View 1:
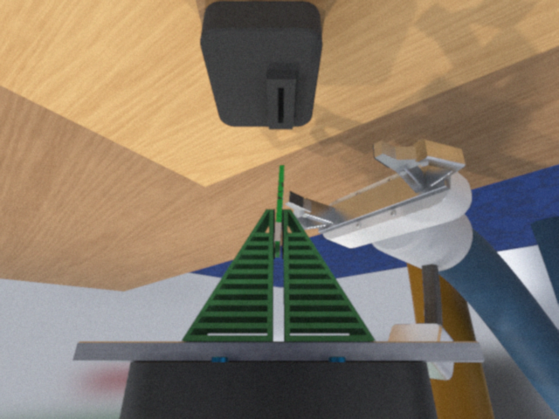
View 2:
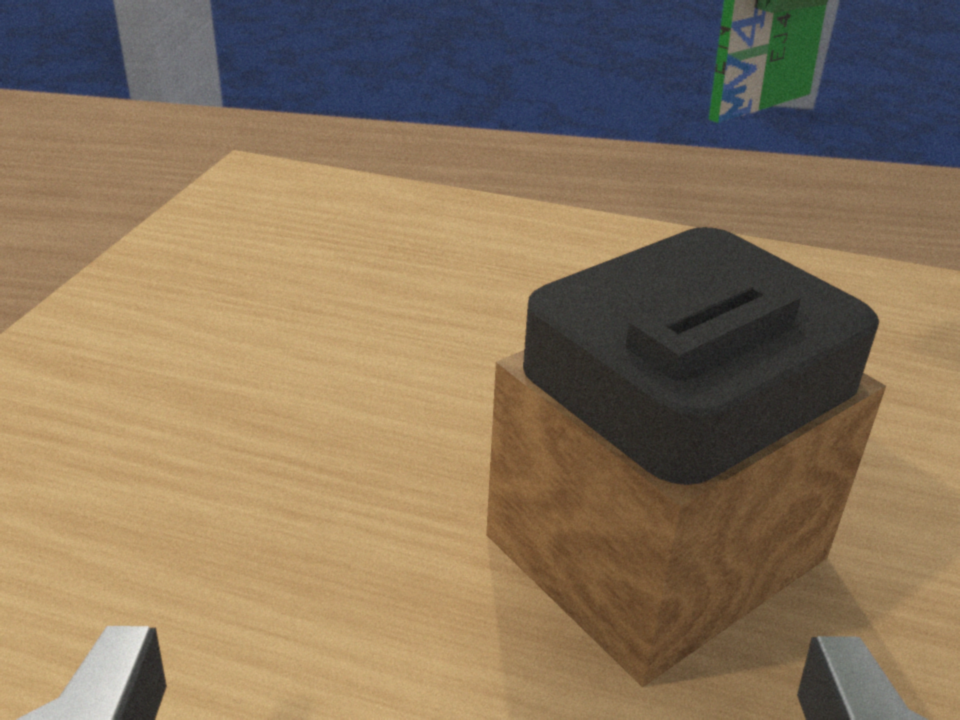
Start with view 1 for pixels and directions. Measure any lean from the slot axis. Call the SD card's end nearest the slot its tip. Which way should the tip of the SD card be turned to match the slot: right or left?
Left
